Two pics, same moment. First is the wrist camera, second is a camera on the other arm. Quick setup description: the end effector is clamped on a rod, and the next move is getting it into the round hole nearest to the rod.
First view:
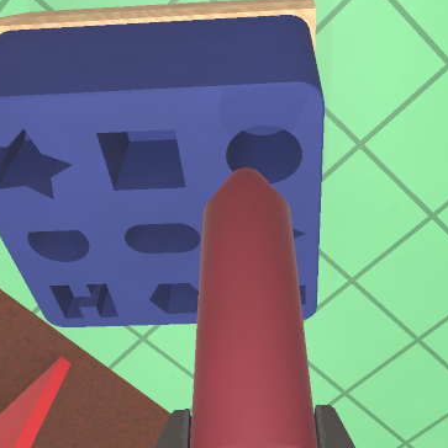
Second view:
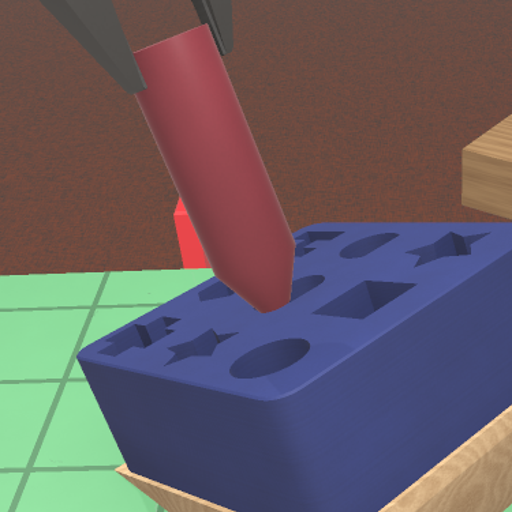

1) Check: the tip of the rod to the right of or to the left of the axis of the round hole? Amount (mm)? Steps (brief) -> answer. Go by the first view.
Tip at [245, 179], round hole at [264, 156]
Gap along the axis ≈ 15.8 mm
Pushed straight in, it lands at [246, 148]
Its miss has a component of 17.8 px left
Scale that way ≈ 2.84 px/mm
Offset = 17.8 / 2.84 = 6.3 mm
Final answer: 6.3 mm left
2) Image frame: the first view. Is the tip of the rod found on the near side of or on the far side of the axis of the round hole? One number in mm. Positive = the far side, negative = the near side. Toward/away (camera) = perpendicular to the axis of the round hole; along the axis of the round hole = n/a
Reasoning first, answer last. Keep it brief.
The first view: tip at [245, 179], round hole at [264, 156]
The second view: tip at [274, 305], round hole at [269, 357]
Let g be the gap along the axis, d the offset away from the first view's camera, and s the offset to the right in the first view
s ≈ -6.3 mm
In the first view it looks 7.3 mm out along the axis: 0.64 g + 0.77 d + 0.02 s = 7.3
In the second view it looks 14.8 mm out along the axis: 0.94 g + 0.31 d - 0.17 s = 14.8
Solving: g = 15.7 mm, d = -3.4 mm
Final answer: -3.4
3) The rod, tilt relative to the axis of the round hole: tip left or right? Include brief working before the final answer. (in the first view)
Tip at [245, 179]
50 mm back along its center line: [249, 319]
If it were straight, that would be at [243, 314]
The difference has a component of 5.9 px right
At about 4.0 px/mm, that's 5.9 / 4.0 = 1.5 mm
Its rear end leans asin(1.5 / 50) = 2° that way, so its tip points left
Final answer: Left
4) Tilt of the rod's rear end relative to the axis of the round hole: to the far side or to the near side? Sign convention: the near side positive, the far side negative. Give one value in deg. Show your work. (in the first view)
If it were straight, the rod would be seen about 42° from end-on
It's seen about 45° from end-on
Its rear end leans 45 - 42 = 3° to the far side, so its tip points to the near side
Final answer: -3
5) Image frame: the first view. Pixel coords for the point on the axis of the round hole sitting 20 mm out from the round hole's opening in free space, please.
[265, 195]
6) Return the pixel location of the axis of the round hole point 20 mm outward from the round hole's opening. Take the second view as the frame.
[248, 301]
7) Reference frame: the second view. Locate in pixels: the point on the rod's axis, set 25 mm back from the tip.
[243, 231]
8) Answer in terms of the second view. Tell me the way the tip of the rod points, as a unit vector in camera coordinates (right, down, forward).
[0.34, 0.85, 0.40]
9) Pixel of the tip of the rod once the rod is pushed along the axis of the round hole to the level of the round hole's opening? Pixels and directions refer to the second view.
[290, 350]
